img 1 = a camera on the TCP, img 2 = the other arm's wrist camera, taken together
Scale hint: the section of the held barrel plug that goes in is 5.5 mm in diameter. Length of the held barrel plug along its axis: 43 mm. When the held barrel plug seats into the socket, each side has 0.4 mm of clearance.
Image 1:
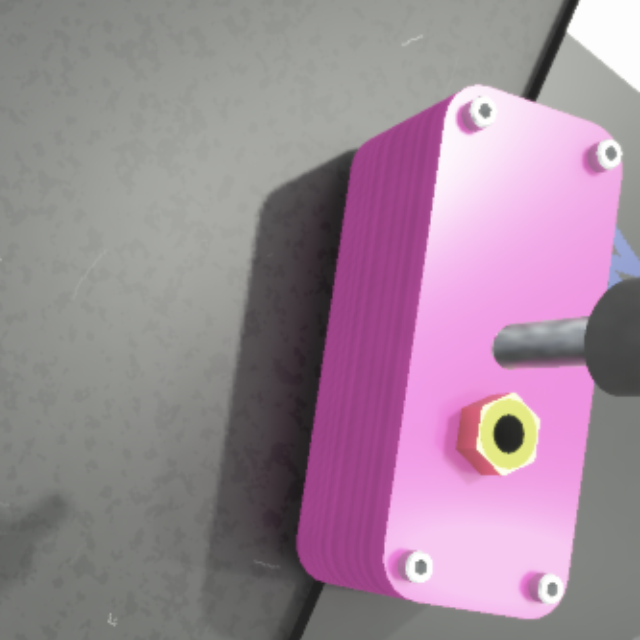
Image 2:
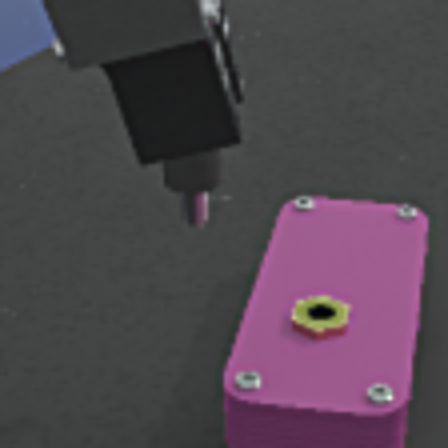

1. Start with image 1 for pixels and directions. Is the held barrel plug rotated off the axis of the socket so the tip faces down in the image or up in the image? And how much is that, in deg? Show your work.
Tip at (503, 347)
10 mm back along its center line: (616, 339)
If it were straight, that would be at (616, 329)
The difference has a component of 9.4 px down in the image
At about 9.4 px/mm, that's 9.4 / 9.4 = 1.0 mm
Its rear end leans asin(1.0 / 10) = 6° that way, so its tip points up in the image
Final answer: Up, 6°
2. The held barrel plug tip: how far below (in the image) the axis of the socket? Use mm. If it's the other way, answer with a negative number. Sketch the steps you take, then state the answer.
Tip at (503, 347), socket at (508, 434)
Gap along the axis ≈ 17.2 mm
Pushed straight in, it lands at (365, 368)
Its miss has a component of 77.8 px up in the image
Scale that way ≈ 6.47 px/mm
Offset = 77.8 / 6.47 = 12.0 mm
Final answer: -12.0
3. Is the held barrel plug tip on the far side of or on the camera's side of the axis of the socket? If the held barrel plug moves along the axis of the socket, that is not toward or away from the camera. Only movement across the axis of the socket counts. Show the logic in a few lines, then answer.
Image 1: tip at (503, 347), socket at (508, 434)
Image 2: tip at (195, 221), socket at (321, 312)
Let g be the gap along the axis, d the offset away from image 1's camera, and s the offset downward in image 1
s ≈ -12.0 mm
In image 1 it looks -0.2 mm out along the axis: 0.83 g + 0.55 d + 0.03 s = -0.2
In image 2 it looks -27.3 mm across the axis (right is positive): 0.99 d + 0.13 s = -27.3
Solving: g = 17.4 mm, d = -26.0 mm
Final answer: Camera's side
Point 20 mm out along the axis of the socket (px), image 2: (322, 232)
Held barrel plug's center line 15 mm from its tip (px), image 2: (192, 162)
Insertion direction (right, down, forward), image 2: [0.00, 0.78, 0.62]
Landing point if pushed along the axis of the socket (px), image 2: (199, 288)
